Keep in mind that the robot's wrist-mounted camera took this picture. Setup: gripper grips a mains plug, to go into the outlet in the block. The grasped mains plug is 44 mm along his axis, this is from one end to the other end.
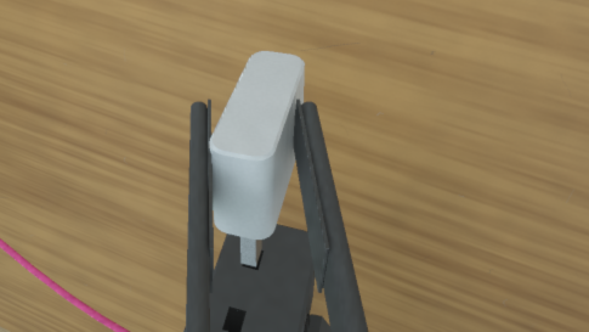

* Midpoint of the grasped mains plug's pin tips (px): [261, 224]
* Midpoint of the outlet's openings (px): [244, 287]
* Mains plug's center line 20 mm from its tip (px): [261, 170]
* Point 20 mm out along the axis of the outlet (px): [244, 244]
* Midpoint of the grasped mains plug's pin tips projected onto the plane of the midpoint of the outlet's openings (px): [259, 293]
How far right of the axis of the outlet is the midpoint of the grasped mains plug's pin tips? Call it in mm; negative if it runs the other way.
4.7
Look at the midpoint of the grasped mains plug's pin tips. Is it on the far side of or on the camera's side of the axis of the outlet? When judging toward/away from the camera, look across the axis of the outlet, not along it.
Camera's side
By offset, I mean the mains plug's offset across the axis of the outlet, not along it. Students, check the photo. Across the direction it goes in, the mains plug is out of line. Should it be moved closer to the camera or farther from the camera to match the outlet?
Farther
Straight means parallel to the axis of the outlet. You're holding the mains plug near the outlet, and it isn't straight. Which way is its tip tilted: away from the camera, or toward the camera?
toward
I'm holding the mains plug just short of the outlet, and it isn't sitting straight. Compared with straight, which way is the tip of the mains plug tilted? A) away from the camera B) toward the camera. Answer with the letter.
B
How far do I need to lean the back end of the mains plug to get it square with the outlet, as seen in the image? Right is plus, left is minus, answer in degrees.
2°
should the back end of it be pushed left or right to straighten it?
right
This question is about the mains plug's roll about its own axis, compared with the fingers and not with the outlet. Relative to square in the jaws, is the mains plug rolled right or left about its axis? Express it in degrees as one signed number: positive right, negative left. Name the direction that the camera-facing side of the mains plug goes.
-19
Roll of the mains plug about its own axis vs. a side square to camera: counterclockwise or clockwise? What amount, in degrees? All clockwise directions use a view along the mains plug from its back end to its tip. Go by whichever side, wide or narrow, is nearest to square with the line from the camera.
15 deg clockwise
